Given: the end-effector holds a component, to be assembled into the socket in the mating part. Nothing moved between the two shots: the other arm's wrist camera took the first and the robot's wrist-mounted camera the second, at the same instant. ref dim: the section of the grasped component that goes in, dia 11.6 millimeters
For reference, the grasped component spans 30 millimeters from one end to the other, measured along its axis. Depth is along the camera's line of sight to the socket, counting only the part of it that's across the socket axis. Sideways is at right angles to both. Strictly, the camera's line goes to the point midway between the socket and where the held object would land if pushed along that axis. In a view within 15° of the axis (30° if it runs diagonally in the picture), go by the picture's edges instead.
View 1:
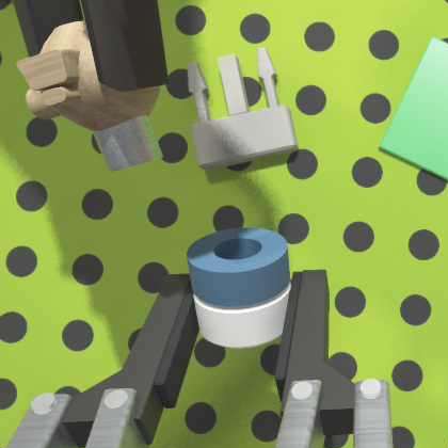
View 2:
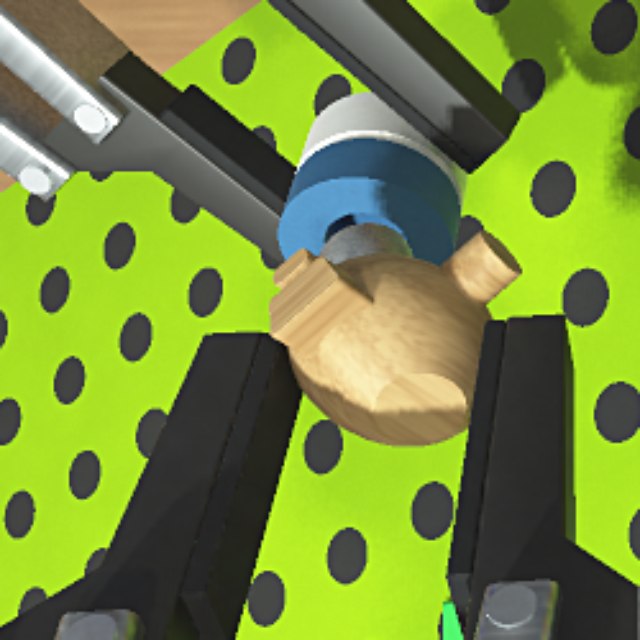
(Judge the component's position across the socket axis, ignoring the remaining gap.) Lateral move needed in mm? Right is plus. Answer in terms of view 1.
19.1 mm

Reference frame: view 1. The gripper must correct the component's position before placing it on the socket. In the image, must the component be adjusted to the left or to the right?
To the right

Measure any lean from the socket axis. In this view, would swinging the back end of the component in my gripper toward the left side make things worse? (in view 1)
Yes

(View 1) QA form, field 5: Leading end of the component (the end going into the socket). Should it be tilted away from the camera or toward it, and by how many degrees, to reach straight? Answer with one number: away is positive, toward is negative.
18°

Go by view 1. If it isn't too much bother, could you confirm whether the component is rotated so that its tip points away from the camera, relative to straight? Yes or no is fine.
No

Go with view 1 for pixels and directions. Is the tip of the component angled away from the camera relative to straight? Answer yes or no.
no

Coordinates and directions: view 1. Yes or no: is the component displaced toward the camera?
Yes
